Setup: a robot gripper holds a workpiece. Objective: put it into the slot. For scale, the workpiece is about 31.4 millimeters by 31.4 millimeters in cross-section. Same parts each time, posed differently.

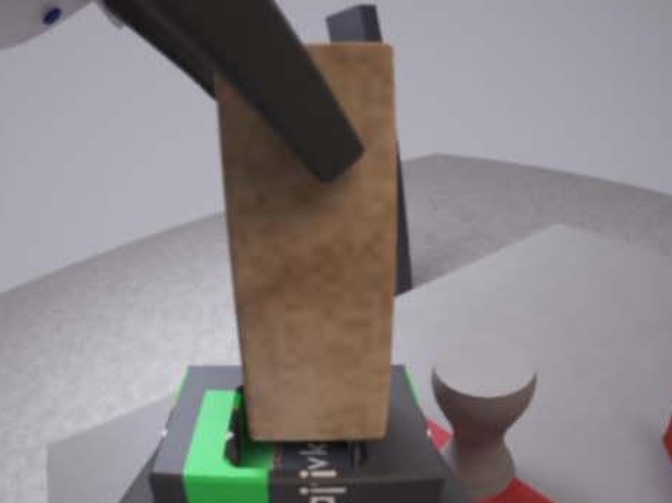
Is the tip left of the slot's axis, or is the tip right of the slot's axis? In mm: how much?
right, 6 mm

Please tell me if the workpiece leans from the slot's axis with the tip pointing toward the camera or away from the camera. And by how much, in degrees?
toward, 3 deg

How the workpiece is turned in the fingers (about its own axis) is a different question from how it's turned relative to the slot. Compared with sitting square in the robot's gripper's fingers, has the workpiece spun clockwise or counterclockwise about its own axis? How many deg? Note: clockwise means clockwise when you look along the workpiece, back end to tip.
clockwise, 16 deg

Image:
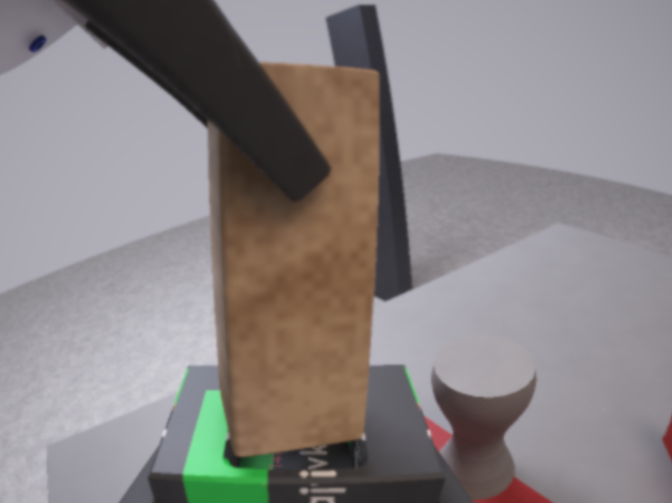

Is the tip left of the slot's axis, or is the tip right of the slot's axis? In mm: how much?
left, 2 mm

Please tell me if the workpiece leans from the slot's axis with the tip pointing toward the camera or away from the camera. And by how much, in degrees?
toward, 7 deg

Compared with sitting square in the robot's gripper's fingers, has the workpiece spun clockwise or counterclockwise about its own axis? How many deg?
0 deg

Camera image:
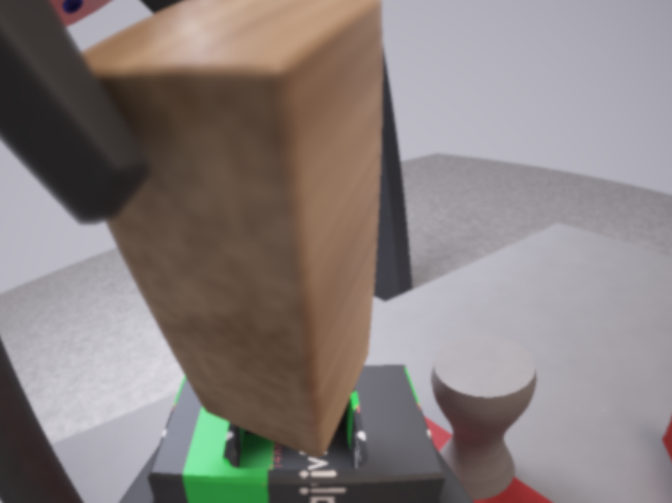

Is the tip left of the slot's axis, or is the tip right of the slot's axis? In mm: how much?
left, 2 mm

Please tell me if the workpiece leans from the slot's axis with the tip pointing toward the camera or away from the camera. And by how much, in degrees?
away, 25 deg

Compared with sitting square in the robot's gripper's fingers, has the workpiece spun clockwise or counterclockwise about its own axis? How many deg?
counterclockwise, 2 deg

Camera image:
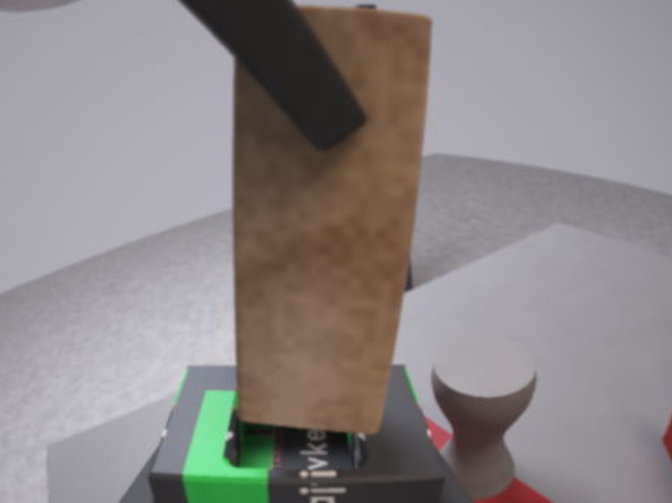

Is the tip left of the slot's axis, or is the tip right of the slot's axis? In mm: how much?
right, 4 mm

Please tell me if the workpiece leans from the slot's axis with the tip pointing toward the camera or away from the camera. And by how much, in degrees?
away, 1 deg

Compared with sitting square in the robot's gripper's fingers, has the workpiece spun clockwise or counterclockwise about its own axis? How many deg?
clockwise, 6 deg

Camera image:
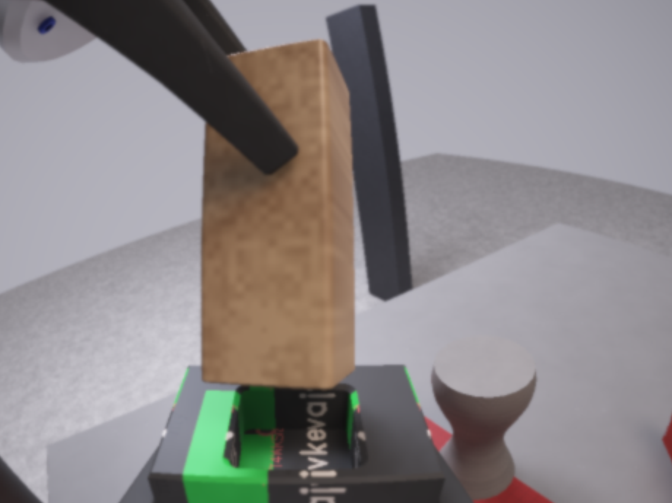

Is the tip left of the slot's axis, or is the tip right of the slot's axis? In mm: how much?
left, 3 mm

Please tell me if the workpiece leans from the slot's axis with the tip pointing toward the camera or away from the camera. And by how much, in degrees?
toward, 26 deg

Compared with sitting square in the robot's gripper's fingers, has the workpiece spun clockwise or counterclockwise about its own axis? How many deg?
clockwise, 17 deg

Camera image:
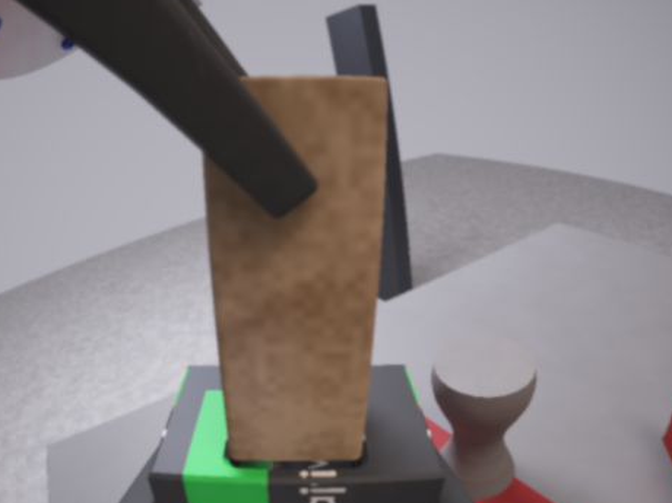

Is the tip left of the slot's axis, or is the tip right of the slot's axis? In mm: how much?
0 mm

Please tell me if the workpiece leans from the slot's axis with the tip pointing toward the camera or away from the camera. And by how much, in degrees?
0 deg

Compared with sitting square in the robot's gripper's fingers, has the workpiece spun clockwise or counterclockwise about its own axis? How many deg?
0 deg

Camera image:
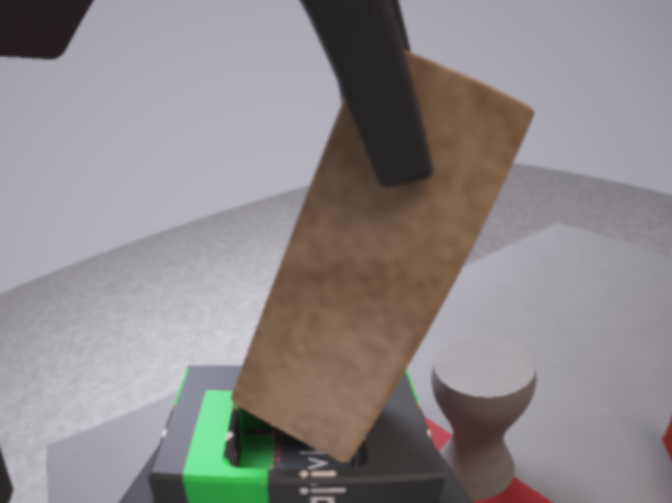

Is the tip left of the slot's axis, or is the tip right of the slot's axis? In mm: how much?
right, 3 mm

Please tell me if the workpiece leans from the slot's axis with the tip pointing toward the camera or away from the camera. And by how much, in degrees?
away, 1 deg

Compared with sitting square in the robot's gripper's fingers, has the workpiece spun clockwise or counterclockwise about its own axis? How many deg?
0 deg
